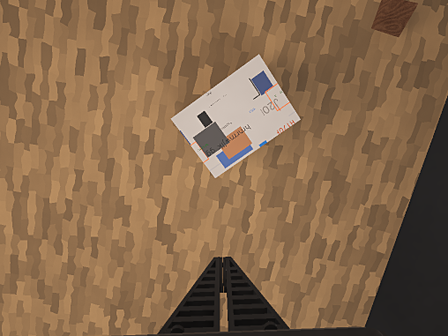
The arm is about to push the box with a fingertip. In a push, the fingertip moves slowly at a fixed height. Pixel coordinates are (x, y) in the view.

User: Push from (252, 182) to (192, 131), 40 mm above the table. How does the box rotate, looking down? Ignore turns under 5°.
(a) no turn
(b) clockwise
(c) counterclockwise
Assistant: b
